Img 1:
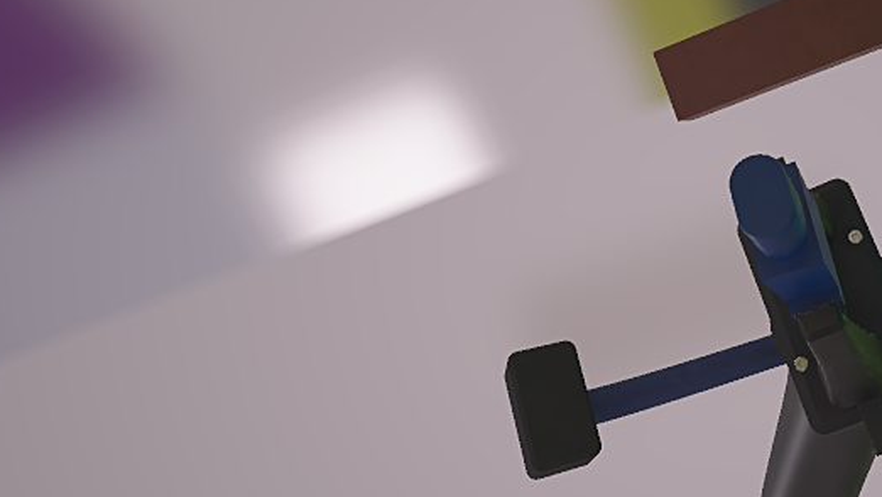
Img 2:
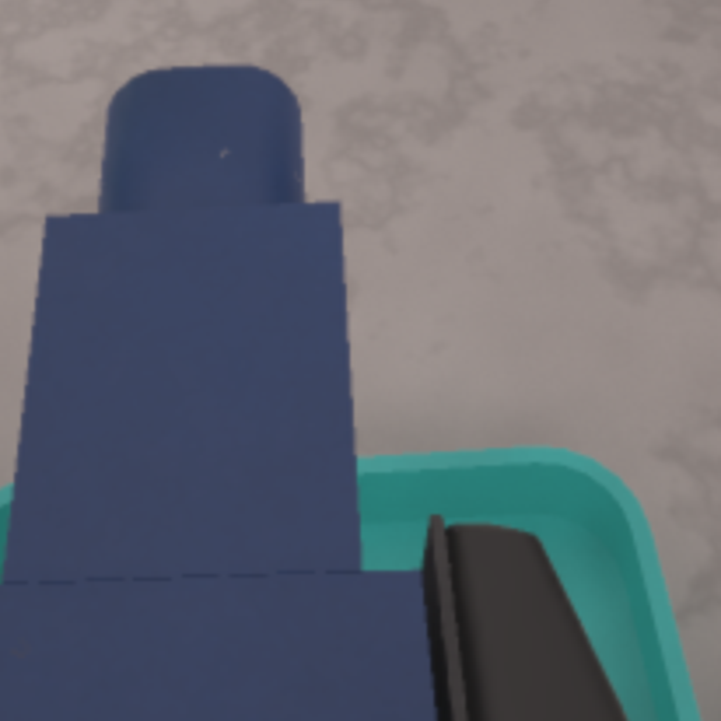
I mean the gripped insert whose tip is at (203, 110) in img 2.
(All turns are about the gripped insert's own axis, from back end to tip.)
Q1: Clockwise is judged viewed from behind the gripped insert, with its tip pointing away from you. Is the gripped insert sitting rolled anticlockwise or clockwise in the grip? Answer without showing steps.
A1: anticlockwise

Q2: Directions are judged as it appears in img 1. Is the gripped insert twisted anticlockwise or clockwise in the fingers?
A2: clockwise

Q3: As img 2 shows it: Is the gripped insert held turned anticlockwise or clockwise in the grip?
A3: anticlockwise
